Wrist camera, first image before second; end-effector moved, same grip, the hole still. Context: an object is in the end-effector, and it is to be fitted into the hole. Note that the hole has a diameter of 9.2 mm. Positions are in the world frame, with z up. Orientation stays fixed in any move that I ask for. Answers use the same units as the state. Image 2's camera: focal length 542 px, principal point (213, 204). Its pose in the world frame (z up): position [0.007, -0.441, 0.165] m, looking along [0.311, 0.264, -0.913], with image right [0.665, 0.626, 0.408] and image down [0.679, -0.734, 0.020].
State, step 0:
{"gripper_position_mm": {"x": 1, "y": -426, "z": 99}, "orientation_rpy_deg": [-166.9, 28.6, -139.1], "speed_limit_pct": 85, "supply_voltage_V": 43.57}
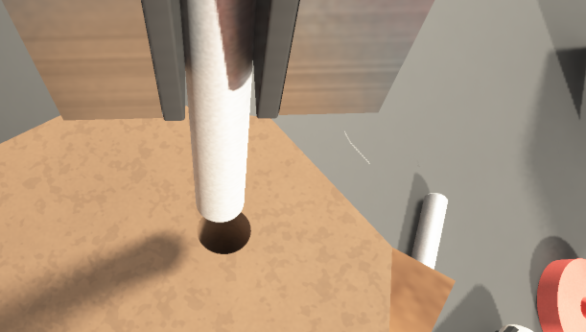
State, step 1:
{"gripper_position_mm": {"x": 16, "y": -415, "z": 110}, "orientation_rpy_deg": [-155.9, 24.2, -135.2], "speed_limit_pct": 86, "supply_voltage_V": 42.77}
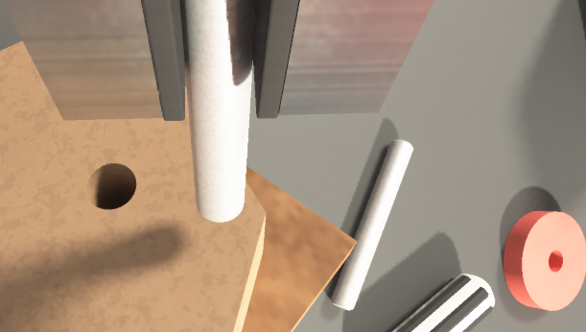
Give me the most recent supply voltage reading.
42.77 V

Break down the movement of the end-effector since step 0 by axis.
{"x": 15, "y": 11, "z": 11}

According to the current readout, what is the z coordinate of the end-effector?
110 mm
